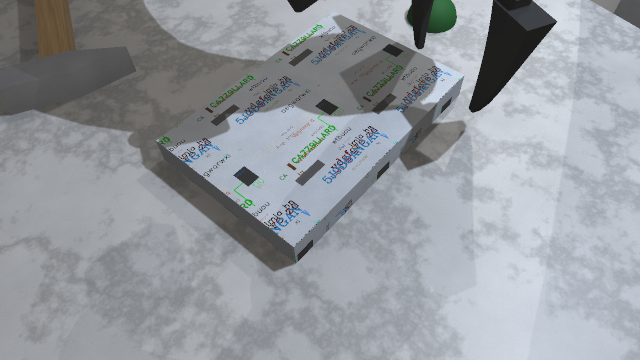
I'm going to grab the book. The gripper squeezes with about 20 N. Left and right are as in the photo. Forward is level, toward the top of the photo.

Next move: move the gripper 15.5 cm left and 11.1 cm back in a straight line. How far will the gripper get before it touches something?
About 1.2 cm
